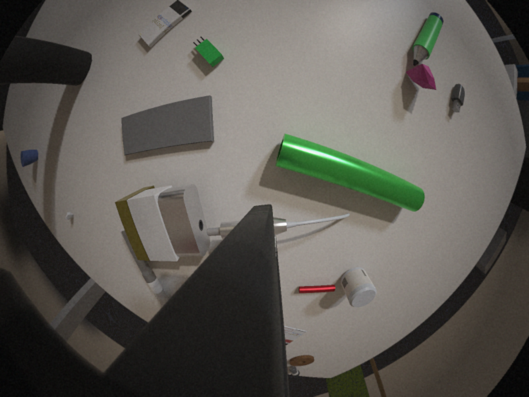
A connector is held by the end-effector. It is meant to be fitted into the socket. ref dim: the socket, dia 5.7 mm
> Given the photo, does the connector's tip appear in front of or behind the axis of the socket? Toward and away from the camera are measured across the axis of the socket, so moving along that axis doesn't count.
in front
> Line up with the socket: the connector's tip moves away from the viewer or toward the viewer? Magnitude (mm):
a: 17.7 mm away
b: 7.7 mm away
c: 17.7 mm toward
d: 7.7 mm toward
b
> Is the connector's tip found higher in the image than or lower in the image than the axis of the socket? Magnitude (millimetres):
lower, 5.2 mm
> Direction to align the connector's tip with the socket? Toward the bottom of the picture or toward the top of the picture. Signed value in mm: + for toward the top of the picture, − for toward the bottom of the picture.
+5.2
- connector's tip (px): (207, 232)
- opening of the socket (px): (201, 225)
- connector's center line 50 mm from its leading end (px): (282, 225)
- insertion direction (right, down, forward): [-0.99, 0.12, 0.06]
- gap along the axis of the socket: 7.9 mm
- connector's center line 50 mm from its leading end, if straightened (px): (282, 225)
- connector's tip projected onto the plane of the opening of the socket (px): (197, 232)
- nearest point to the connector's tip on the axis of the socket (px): (210, 224)
